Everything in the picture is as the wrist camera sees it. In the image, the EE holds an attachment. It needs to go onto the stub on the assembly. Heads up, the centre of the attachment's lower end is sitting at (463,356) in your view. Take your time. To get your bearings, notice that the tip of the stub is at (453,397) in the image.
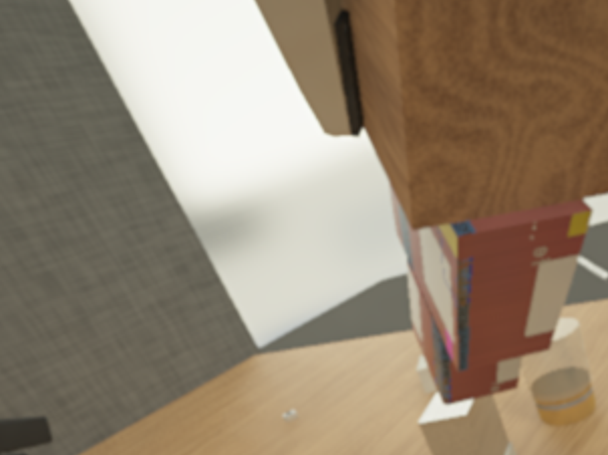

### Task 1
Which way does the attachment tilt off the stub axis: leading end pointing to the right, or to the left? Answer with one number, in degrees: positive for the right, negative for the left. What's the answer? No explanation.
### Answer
-14
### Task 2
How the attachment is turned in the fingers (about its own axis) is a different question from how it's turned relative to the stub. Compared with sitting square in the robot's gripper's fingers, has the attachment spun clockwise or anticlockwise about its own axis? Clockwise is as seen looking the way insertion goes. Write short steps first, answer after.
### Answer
Across its leading end, its midline runs from (426,365) to (498,348)
Square in the fingers, that would run from (425,356) to (501,356)
So it's rolled about 18° anticlockwise
Final answer: Anticlockwise
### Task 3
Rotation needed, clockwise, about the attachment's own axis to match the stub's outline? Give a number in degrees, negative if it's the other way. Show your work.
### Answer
Across its leading end, its midline runs from (426,365) to (498,348)
Matched to the stub, that would run from (426,351) to (500,361)
So it's rolled about 29° anticlockwise
Final answer: 29
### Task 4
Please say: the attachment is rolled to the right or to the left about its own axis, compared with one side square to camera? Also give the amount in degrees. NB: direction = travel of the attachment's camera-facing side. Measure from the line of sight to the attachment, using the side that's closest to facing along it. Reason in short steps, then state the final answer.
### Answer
Across its leading end, its midline runs from (426,365) to (498,348)
Square to the camera, that would run from (425,356) to (501,356)
So it's rolled about 19° to the right
Final answer: Right, 19°
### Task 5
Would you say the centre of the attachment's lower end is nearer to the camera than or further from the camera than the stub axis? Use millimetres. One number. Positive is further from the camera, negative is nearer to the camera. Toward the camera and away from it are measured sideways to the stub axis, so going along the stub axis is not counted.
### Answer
-6.1
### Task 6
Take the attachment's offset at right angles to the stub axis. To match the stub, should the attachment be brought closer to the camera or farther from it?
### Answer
Farther
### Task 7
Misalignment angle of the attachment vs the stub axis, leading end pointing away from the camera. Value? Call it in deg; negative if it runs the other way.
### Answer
29
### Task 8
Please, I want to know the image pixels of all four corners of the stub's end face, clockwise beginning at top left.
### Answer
(443,383), (485,373), (466,413), (418,422)
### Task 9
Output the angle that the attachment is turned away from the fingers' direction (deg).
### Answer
0°
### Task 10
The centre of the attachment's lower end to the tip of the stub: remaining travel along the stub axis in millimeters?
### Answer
12.6 mm
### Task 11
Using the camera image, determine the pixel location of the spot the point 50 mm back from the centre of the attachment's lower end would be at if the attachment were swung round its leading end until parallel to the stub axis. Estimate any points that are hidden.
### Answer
(392,161)
